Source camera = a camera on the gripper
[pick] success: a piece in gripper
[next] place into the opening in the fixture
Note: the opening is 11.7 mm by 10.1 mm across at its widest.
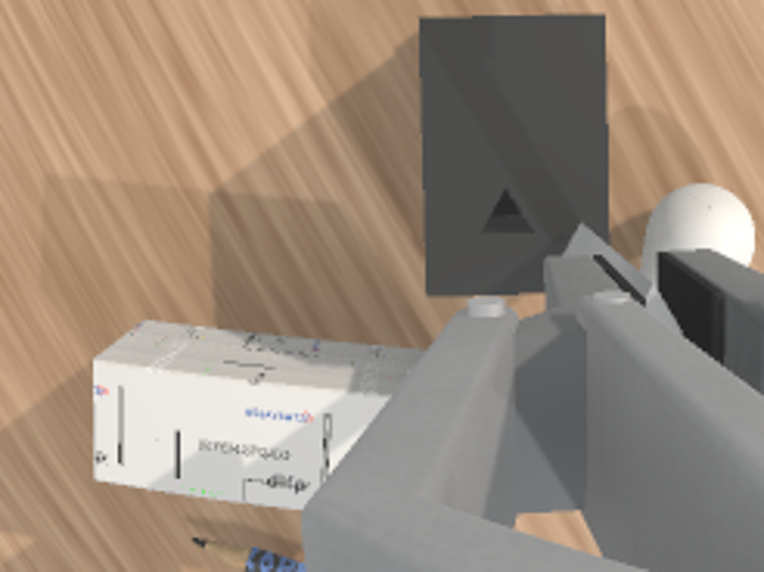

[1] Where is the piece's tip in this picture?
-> (581, 245)

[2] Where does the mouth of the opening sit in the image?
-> (506, 217)

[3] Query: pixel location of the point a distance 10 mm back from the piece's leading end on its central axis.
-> (588, 253)

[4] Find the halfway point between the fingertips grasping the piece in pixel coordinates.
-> (630, 318)

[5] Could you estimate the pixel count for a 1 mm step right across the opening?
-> 4.4

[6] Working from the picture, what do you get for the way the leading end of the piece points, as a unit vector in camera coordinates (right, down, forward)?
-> [-0.01, -0.03, 1.00]

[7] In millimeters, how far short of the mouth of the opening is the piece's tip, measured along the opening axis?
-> Unclear from nearly end-on: about 0 to 6 mm. A look from the side would settle it.

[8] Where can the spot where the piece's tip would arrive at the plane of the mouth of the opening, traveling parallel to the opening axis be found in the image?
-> (579, 243)

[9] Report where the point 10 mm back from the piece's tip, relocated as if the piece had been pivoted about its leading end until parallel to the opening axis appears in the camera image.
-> (588, 253)

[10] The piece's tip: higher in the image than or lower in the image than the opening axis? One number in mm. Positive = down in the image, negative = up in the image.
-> 6.2

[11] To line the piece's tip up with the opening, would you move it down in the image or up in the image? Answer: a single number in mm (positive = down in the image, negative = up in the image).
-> -6.2

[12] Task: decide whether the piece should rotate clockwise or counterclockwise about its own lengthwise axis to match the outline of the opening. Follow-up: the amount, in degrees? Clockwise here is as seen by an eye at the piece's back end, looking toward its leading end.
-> 0°

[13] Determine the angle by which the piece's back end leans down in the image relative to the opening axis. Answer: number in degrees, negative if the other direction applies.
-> 0
